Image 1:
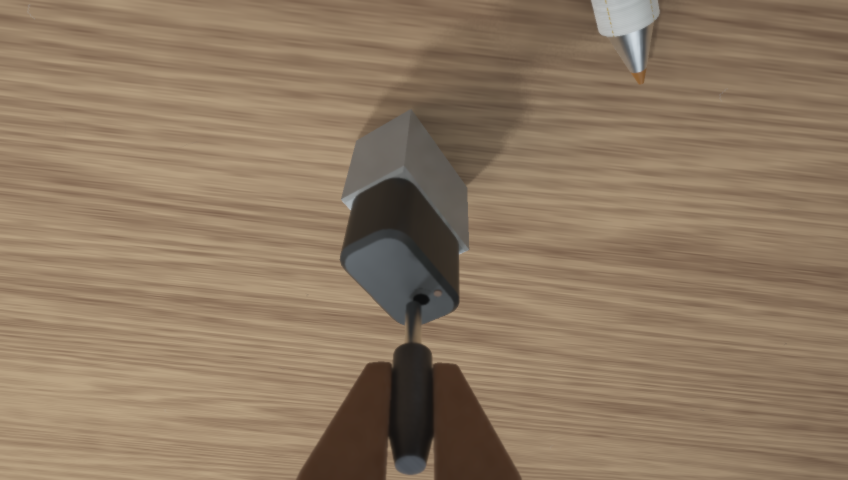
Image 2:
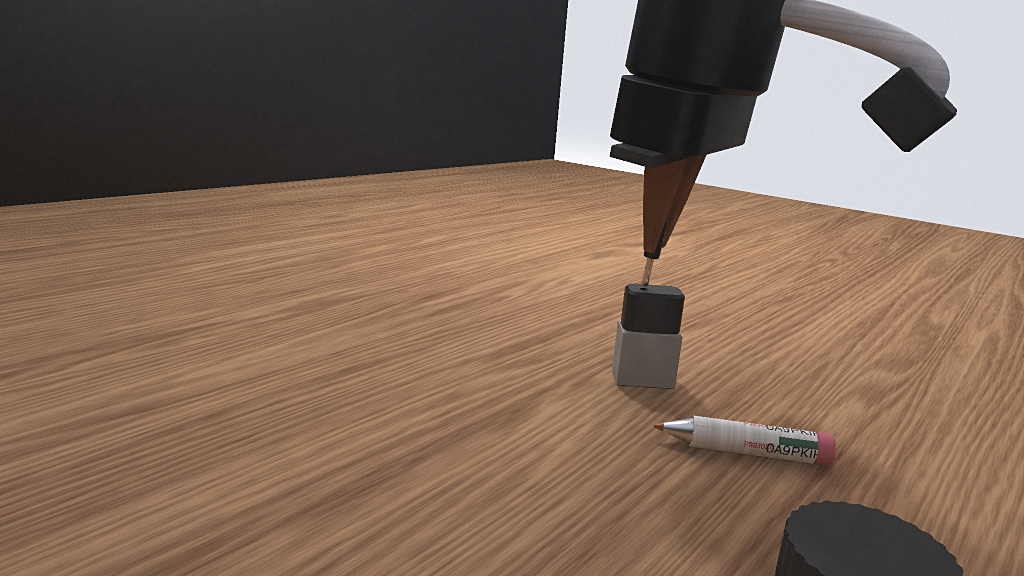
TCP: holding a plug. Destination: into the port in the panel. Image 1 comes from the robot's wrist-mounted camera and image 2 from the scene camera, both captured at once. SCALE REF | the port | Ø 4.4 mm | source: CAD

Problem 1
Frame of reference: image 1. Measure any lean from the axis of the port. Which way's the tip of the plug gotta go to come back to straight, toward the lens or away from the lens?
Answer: Toward

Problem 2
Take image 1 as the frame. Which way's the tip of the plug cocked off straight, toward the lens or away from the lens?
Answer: Away

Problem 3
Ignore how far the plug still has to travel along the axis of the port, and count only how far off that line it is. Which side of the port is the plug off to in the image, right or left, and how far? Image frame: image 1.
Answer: Left, 2 mm

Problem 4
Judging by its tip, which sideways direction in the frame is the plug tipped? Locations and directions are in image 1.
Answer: Left

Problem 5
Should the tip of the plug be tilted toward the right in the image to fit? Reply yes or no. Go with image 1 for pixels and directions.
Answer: yes

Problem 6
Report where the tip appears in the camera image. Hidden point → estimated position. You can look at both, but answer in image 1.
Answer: (413, 305)

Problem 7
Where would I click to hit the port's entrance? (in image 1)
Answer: (421, 299)

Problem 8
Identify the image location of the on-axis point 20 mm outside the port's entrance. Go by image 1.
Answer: (417, 362)

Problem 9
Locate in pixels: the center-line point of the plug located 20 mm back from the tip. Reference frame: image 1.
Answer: (412, 363)

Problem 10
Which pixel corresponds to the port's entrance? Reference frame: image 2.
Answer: (643, 289)

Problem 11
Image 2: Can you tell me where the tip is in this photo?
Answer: (644, 285)

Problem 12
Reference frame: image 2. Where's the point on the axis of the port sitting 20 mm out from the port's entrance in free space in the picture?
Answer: (648, 255)

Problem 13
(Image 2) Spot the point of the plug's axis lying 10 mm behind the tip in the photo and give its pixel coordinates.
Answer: (648, 269)

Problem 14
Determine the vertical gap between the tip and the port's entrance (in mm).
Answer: 2

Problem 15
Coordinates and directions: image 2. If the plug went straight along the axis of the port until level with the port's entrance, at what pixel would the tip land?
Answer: (644, 288)

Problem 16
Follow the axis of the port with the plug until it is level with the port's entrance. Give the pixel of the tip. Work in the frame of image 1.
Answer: (414, 300)
